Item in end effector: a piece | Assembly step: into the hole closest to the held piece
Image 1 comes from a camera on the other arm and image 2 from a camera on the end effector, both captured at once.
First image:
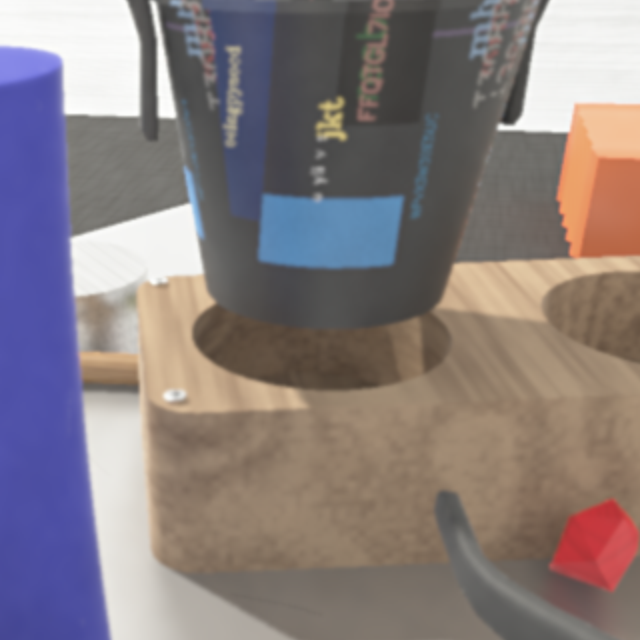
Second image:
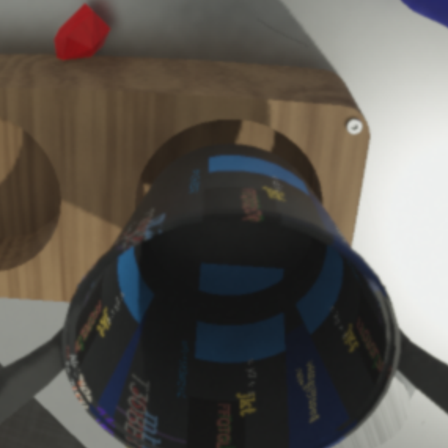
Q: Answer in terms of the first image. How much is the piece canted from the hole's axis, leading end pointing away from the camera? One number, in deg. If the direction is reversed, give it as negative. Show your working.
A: If it were straight, the piece would be seen about 68° from end-on
It's seen about 70° from end-on
Its tail end leans 70 - 68 = 2° farther from the camera, so its leading end points closer to the camera
Final answer: -2
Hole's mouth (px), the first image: [319, 332]
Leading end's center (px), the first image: [322, 285]
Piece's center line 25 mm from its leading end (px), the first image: [330, 166]
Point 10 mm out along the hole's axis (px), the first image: [322, 288]
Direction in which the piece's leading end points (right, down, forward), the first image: [0.03, 0.87, 0.48]
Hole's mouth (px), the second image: [229, 208]
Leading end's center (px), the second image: [229, 224]
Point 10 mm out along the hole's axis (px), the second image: [229, 223]
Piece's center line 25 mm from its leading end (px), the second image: [230, 273]
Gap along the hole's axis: 10.9 mm
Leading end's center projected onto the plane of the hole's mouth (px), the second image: [229, 206]
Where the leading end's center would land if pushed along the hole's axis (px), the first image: [319, 332]
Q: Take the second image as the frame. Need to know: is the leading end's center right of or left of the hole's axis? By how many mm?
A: 0.1 mm right
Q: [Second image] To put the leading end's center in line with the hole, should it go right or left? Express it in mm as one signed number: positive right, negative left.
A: -0.1
